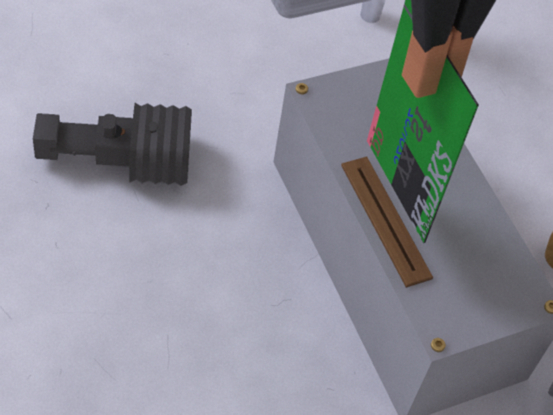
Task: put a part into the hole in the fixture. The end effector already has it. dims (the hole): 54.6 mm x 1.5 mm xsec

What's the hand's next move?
It's lined up and straight, so slide it straight in.
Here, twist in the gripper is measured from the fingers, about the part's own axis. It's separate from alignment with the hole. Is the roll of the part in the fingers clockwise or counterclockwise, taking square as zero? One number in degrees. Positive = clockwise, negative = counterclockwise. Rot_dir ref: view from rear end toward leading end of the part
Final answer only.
0
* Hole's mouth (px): [386, 218]
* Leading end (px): [395, 190]
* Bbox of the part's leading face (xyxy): [368, 143, 423, 240]
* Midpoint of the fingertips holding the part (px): [430, 81]
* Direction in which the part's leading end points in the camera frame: [-0.10, 0.57, 0.82]
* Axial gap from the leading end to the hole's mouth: 20.0 mm
